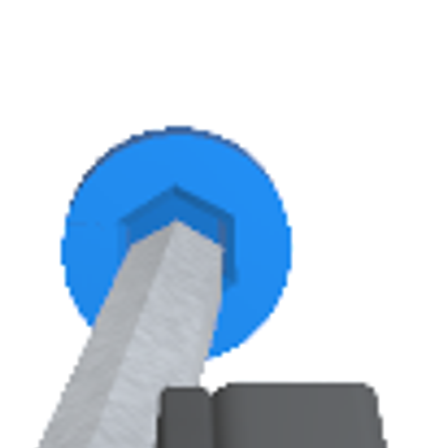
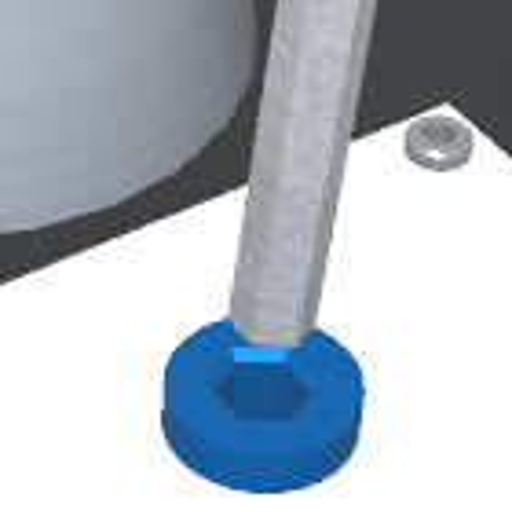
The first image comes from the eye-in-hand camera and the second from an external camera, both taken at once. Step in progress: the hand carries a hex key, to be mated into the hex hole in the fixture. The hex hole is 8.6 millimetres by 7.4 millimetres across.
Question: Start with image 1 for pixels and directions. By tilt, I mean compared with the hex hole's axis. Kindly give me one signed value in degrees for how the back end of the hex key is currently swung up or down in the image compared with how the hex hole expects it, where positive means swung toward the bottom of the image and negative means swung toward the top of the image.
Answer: +2°
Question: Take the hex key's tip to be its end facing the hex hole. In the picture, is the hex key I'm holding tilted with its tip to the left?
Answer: No
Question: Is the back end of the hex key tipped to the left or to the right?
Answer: left
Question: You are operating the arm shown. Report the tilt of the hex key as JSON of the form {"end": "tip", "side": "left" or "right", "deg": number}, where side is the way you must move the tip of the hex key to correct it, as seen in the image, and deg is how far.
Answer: {"end": "tip", "side": "left", "deg": 6}
